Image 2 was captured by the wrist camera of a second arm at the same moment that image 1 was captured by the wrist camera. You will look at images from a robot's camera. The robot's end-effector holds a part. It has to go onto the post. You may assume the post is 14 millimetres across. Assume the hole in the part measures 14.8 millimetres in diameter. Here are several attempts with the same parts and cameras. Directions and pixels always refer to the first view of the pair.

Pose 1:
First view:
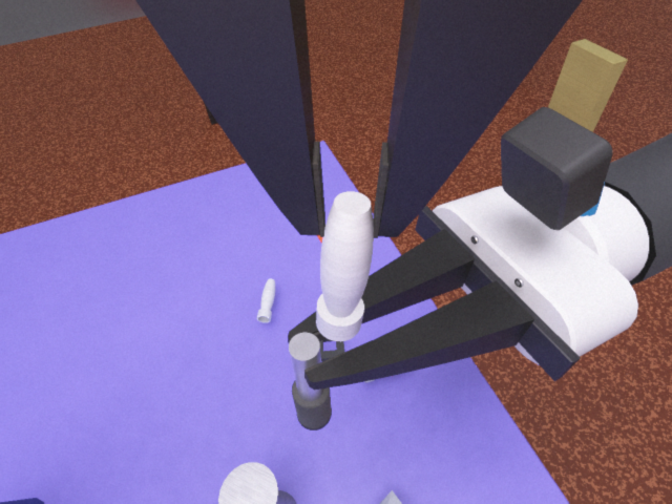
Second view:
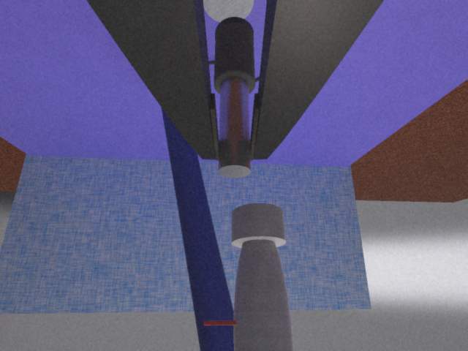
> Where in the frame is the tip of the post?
(304, 346)

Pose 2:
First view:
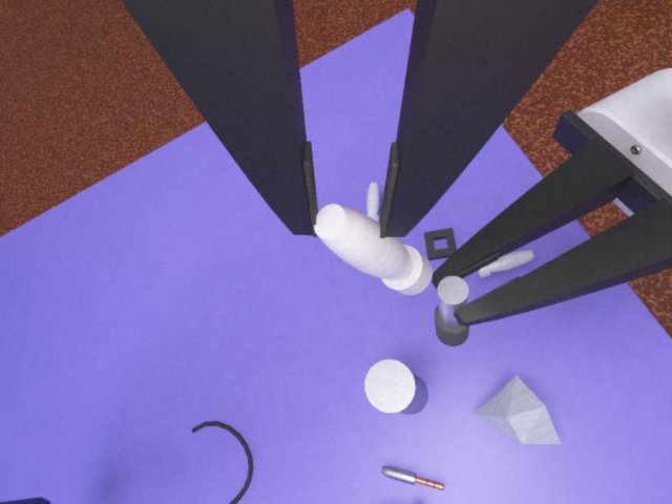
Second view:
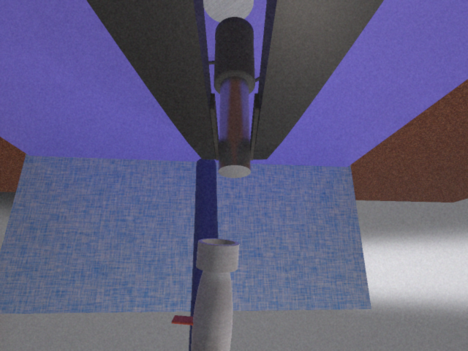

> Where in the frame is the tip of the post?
(452, 290)

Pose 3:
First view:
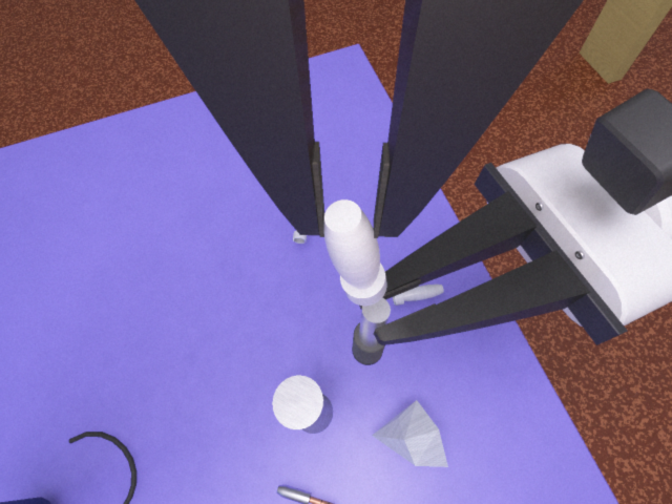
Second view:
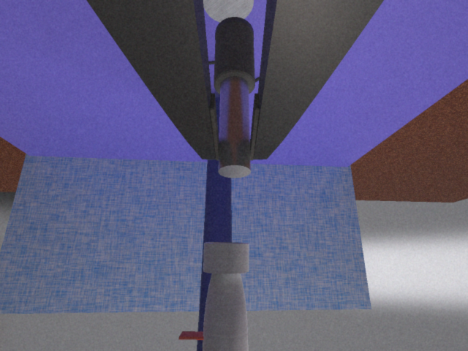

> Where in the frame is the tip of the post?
(376, 309)

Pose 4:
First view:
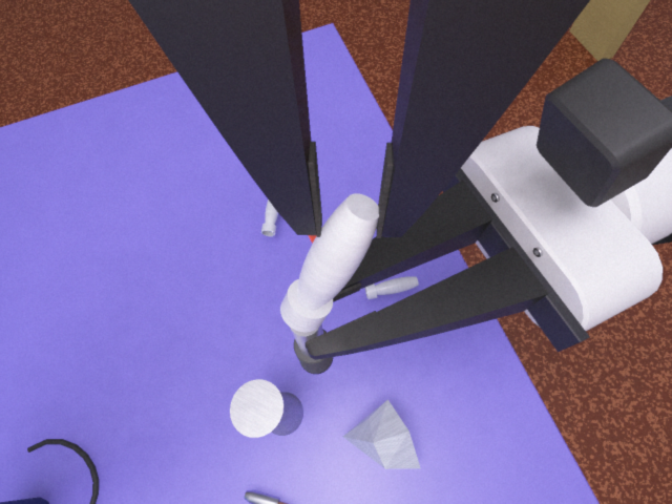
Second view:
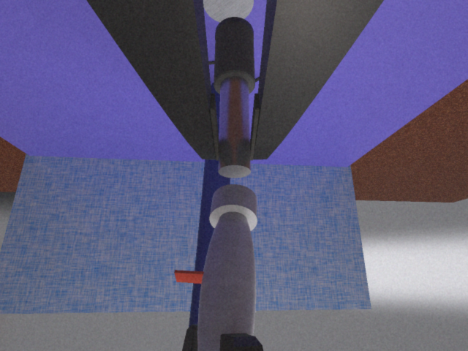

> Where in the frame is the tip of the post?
(304, 320)

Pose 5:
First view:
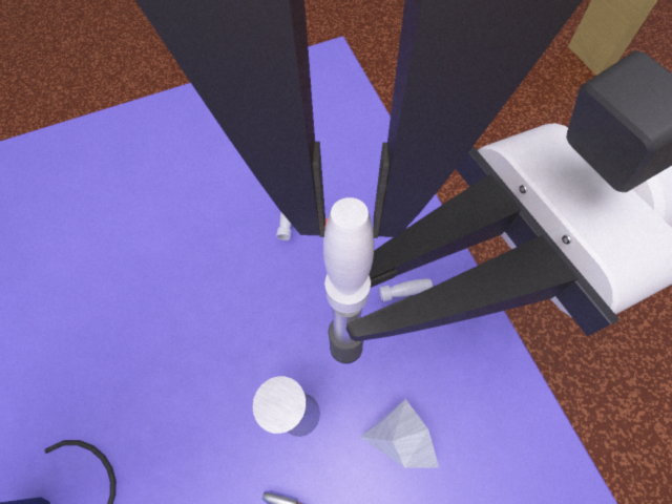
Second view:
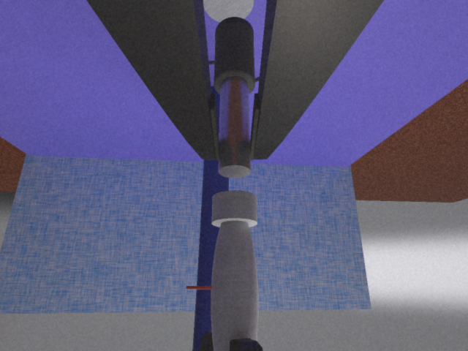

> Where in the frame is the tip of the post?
(347, 302)
